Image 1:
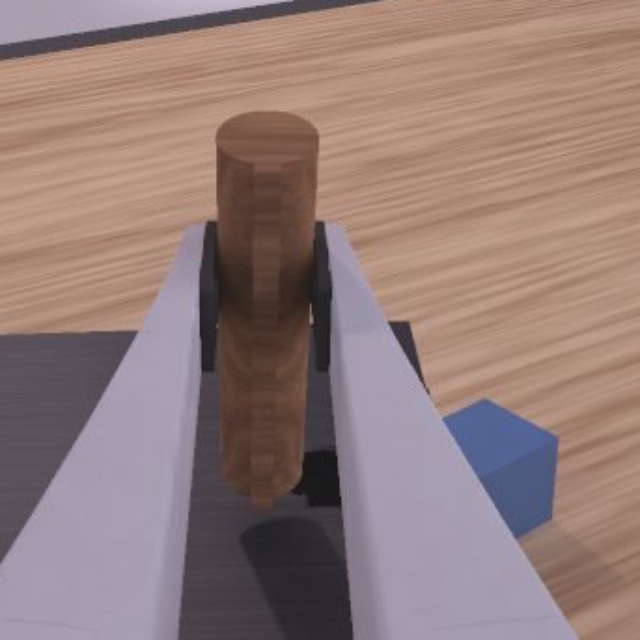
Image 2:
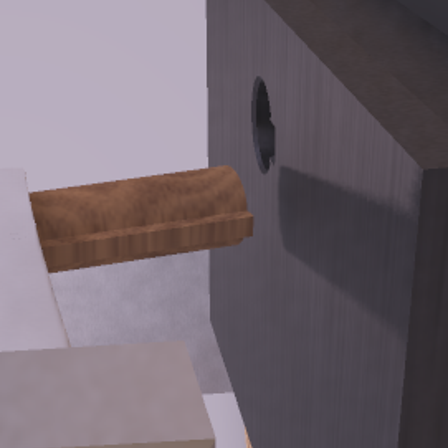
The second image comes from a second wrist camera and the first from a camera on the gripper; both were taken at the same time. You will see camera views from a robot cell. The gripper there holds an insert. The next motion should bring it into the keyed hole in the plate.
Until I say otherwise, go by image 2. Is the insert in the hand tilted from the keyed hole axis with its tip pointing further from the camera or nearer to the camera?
further
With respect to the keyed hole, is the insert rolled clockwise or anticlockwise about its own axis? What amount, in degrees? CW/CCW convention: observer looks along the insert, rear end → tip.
0°
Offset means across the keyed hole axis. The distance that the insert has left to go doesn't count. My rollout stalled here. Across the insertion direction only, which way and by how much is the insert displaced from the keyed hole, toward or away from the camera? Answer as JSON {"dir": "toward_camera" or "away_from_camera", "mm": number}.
{"dir": "toward_camera", "mm": 4}
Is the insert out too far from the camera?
No
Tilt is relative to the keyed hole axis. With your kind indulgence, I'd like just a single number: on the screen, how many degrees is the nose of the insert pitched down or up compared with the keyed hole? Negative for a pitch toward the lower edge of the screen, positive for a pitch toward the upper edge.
+2°
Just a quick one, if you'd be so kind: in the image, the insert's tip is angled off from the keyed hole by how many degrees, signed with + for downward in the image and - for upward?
-2°
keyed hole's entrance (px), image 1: (322, 471)
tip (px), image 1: (261, 468)
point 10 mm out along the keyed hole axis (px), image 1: (321, 421)
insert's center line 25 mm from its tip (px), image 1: (263, 352)
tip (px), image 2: (230, 205)
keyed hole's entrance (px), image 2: (261, 125)
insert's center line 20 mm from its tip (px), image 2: (112, 222)
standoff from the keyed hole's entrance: 7 mm
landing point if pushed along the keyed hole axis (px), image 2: (271, 201)
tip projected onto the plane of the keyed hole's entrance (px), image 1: (263, 501)
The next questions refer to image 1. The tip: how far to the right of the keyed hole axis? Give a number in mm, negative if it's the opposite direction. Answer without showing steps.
-10
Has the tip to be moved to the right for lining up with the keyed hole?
yes
